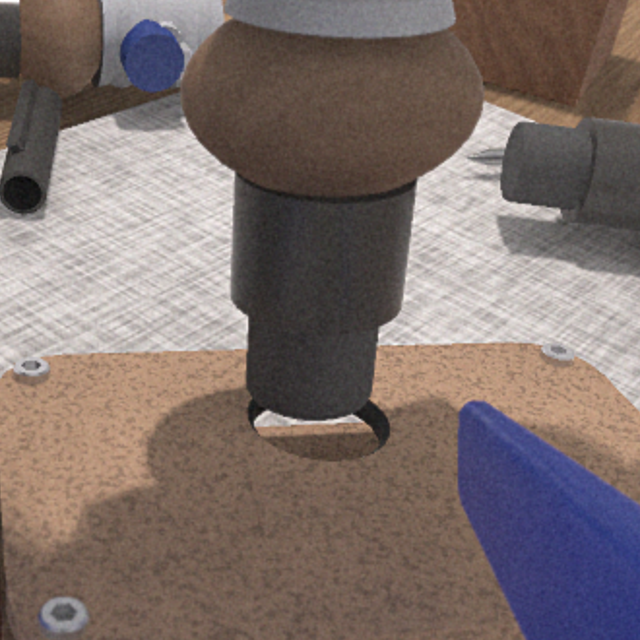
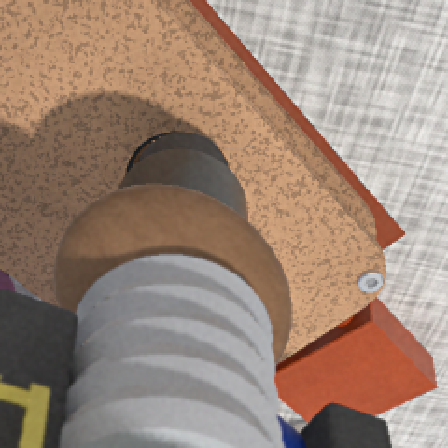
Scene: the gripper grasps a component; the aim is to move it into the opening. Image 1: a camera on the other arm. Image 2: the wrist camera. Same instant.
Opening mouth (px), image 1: (318,418)
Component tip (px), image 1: (308,389)
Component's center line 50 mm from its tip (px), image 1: (337,23)
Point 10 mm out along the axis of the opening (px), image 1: (328,356)
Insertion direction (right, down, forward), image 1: [-0.09, 0.86, 0.49]
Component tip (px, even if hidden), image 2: (183,177)
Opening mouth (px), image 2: (177,182)
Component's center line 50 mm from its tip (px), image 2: (172,337)
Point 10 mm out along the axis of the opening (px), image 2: (176,210)
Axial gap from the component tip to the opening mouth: 0.32 cm
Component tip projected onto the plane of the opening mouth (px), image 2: (183,169)
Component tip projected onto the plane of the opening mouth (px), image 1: (305,408)
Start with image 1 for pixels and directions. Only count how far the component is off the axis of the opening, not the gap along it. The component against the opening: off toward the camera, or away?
away
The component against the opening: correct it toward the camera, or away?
toward the camera
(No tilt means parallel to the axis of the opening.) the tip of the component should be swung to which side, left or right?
left
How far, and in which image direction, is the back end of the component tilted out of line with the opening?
4° to the left
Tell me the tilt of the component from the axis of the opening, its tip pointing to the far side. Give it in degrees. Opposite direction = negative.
-1
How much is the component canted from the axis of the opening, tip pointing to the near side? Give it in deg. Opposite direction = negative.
1
